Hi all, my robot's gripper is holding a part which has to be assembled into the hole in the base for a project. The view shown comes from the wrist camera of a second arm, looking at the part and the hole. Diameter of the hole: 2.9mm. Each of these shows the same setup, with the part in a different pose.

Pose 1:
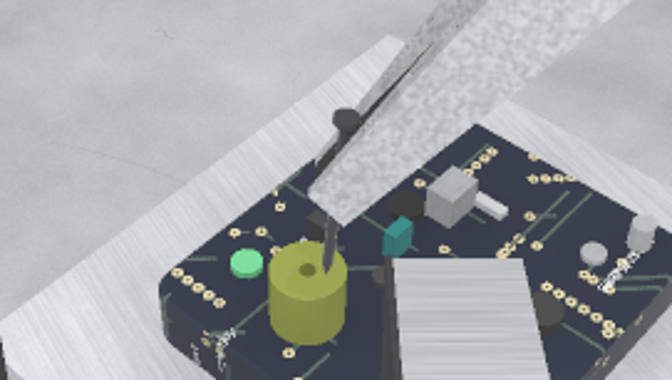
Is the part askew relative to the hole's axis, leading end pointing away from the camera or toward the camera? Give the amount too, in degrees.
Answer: Toward, 3°

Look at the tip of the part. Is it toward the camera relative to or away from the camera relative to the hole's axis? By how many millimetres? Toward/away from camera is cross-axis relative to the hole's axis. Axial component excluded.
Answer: Toward, 5 mm

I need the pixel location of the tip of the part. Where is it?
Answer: [325, 274]

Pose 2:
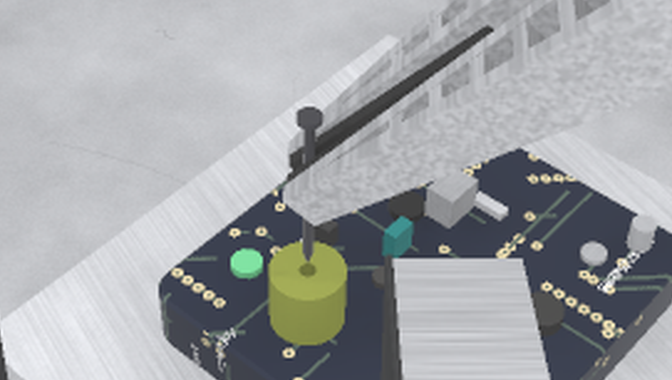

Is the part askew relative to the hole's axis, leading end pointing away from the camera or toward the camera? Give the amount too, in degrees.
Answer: 0°

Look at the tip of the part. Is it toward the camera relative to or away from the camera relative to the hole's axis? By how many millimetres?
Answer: 0 mm

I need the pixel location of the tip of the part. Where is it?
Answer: [307, 262]

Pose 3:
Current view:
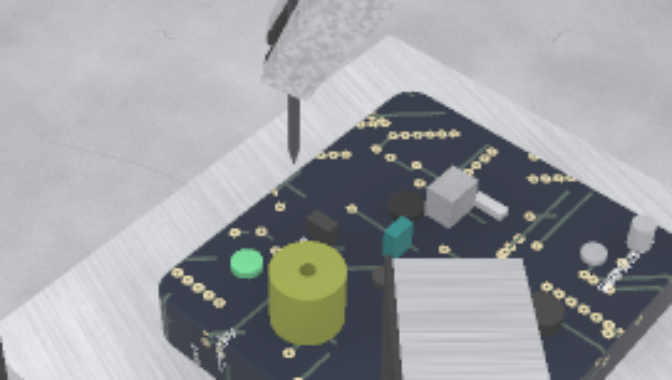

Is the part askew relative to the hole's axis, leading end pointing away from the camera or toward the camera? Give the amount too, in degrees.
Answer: Toward, 6°

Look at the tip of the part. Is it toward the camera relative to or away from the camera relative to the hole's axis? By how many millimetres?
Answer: Away, 2 mm

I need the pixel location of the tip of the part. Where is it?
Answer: [293, 163]

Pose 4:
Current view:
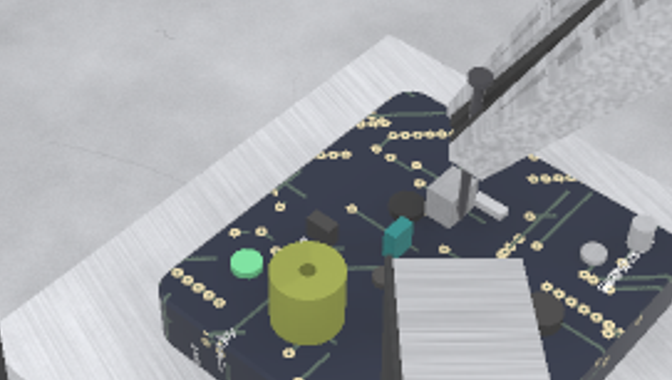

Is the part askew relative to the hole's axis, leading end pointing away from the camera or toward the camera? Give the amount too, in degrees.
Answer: 0°

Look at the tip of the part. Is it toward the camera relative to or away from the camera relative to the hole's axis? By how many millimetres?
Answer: Away, 14 mm

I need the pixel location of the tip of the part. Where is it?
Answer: [460, 220]

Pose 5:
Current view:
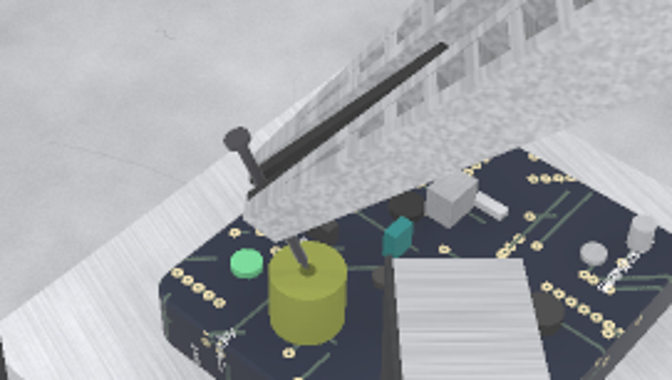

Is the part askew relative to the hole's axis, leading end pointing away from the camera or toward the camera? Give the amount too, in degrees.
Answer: Away, 2°

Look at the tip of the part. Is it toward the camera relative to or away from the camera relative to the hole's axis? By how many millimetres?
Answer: 0 mm

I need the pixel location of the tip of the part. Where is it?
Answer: [307, 269]

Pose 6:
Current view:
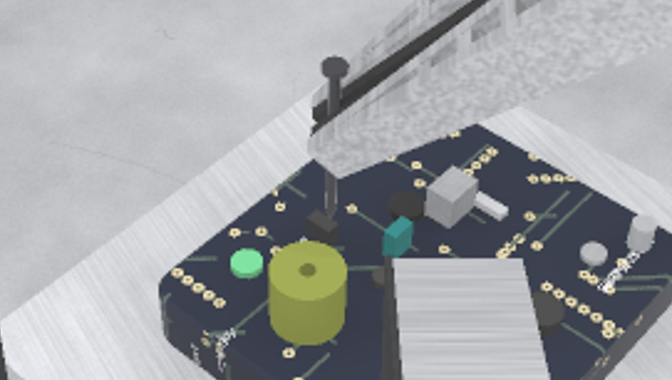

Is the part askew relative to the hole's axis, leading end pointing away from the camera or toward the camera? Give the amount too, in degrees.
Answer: 0°

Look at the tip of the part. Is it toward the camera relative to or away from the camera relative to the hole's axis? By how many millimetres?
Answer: Away, 3 mm

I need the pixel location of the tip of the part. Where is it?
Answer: [330, 219]

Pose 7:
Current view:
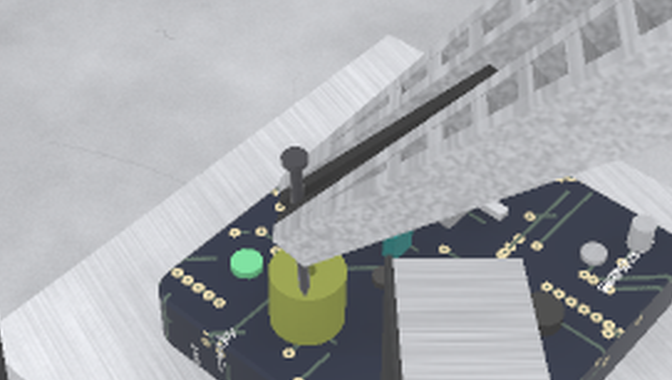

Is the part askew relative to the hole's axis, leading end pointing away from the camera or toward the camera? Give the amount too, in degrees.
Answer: Away, 2°

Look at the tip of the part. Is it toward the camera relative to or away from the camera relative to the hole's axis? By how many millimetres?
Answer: Toward, 7 mm

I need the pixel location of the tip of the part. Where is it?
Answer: [305, 296]
